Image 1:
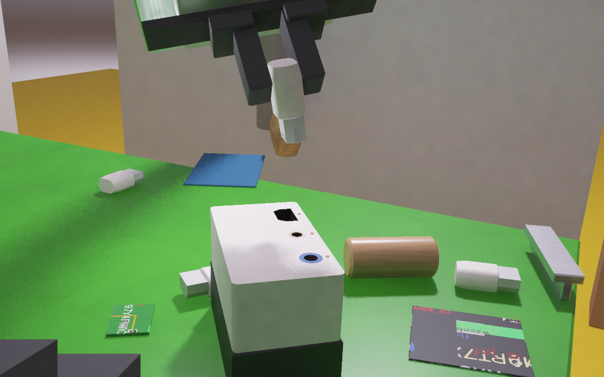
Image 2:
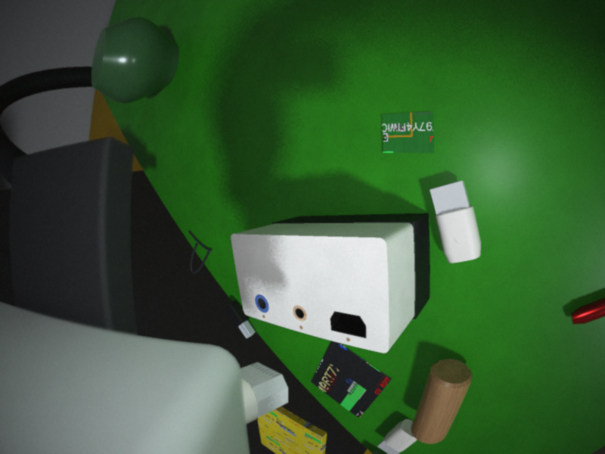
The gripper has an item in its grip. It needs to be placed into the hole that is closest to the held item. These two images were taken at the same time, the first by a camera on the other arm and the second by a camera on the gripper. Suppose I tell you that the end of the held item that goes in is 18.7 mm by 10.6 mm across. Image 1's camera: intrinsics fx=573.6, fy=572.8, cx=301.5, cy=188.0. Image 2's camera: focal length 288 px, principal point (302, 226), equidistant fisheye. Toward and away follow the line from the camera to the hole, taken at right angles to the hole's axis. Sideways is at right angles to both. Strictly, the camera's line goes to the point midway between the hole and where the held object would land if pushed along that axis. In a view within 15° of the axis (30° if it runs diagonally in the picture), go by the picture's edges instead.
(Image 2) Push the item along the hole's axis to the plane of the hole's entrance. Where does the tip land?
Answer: (339, 326)
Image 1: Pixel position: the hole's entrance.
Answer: (285, 215)
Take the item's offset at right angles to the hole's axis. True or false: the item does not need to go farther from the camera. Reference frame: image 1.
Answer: False
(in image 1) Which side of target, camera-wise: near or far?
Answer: Near.
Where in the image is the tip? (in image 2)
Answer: (270, 380)
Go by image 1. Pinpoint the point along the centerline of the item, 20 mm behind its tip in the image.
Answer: (288, 102)
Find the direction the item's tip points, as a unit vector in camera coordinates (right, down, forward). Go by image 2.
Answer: [0.68, 0.00, 0.73]
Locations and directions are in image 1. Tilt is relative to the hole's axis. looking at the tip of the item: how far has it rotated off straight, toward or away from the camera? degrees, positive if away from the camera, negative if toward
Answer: +6°
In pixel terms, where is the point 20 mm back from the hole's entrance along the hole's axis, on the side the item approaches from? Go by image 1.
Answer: (285, 182)
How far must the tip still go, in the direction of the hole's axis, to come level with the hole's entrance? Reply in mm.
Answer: 46.7 mm
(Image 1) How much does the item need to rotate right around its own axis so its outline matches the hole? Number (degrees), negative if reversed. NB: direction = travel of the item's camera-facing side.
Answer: 0
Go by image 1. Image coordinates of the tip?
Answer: (293, 138)
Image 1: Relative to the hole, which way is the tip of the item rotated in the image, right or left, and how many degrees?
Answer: Right, 9 degrees
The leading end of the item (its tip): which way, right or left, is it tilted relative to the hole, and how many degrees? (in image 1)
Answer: Right, 9°
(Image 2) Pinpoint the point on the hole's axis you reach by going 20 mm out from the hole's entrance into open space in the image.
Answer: (322, 344)
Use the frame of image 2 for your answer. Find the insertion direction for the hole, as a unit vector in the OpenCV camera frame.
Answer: [0.62, -0.18, 0.76]
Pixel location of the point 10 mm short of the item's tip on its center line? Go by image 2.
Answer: (248, 389)
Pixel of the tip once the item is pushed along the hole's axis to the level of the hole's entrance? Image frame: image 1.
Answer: (290, 217)
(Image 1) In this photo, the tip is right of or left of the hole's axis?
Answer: right
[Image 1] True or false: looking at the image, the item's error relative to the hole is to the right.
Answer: True
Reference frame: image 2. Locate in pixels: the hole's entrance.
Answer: (347, 324)
